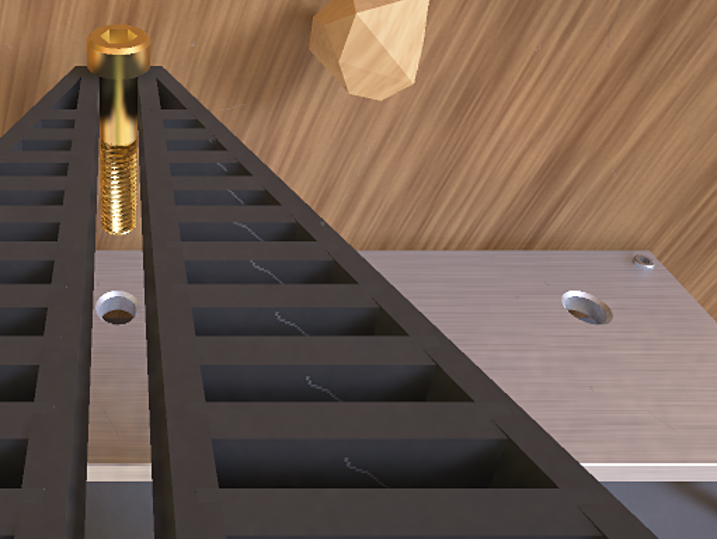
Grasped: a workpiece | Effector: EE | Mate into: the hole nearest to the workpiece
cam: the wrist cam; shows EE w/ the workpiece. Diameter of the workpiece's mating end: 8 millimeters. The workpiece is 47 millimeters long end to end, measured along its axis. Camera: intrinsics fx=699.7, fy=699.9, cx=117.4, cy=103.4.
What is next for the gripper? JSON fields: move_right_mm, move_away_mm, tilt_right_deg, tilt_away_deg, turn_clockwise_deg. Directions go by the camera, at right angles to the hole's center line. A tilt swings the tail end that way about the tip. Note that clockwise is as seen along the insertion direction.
{"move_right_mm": -0.2, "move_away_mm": -0.5, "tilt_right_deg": 0, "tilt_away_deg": 0, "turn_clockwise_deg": 0}
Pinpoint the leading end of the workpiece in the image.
[118, 224]
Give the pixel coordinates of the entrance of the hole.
[117, 307]
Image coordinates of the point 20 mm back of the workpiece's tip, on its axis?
[118, 151]
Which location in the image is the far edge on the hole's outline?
[117, 293]
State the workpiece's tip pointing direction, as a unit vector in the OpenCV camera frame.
[0.00, 0.86, 0.52]
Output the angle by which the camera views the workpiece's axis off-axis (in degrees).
49
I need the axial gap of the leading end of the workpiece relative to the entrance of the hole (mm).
26
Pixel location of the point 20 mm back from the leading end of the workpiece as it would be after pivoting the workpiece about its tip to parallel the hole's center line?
[118, 151]
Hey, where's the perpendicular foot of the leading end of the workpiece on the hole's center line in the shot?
[117, 225]
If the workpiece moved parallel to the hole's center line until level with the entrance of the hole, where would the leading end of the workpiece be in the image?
[118, 306]
